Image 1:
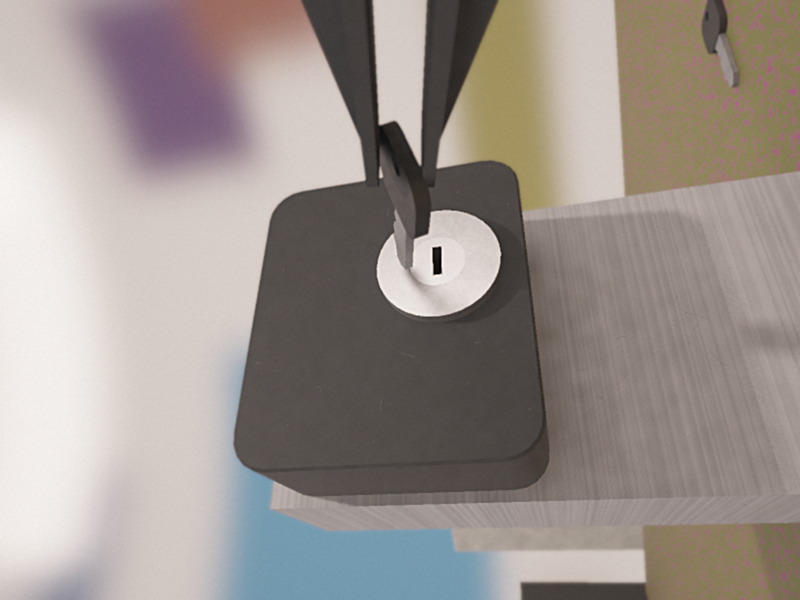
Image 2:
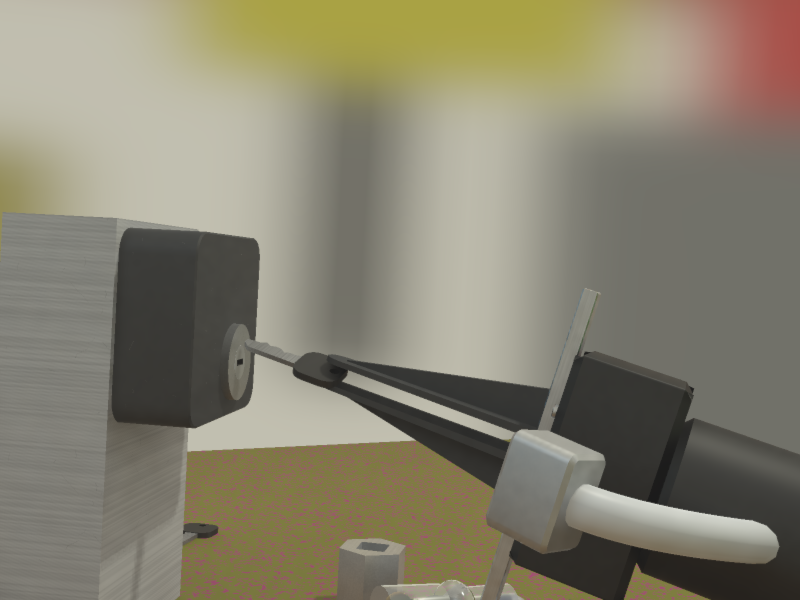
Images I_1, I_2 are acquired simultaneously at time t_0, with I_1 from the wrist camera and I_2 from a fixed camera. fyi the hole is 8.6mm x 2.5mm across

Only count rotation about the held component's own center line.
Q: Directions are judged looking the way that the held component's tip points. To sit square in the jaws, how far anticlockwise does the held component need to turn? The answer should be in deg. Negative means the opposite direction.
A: -21
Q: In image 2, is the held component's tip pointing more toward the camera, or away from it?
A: Away
